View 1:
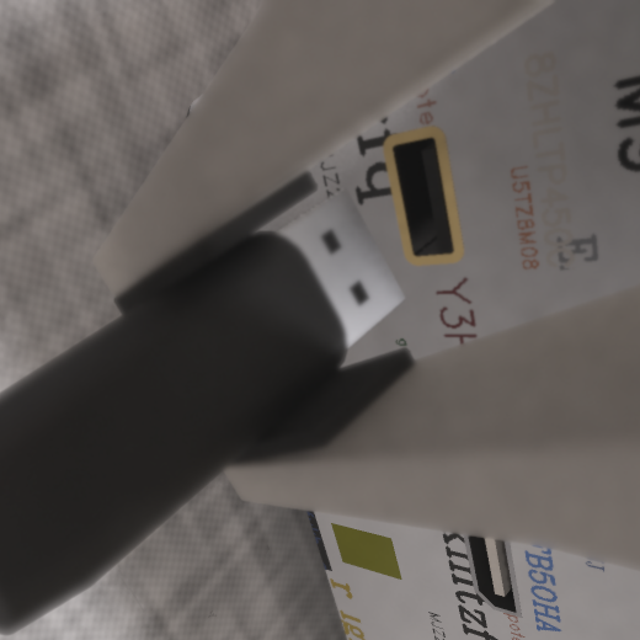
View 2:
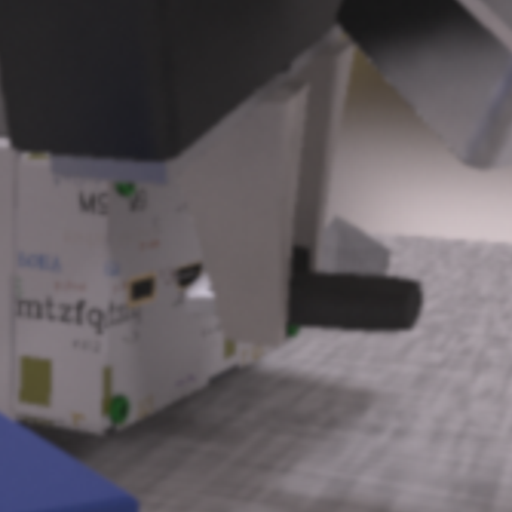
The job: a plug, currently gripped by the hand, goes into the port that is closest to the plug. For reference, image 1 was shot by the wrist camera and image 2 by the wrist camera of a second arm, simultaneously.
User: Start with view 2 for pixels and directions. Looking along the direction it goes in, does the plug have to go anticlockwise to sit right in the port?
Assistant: No

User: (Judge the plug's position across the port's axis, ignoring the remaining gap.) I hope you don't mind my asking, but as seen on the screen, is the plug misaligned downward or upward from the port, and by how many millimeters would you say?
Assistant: Upward, 0.7 mm

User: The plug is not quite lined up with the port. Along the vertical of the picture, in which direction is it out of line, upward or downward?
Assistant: Upward

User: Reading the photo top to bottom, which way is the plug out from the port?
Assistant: Toward the top

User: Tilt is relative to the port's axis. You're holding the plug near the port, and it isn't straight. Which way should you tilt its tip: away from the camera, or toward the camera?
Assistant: toward

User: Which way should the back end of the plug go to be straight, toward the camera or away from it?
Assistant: Away from the camera, by 2°.

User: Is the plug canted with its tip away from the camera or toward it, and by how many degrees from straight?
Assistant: Tip away from the camera, 2°

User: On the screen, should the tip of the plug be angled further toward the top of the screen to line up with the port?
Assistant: Yes

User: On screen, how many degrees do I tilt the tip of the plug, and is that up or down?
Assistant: 3°, up
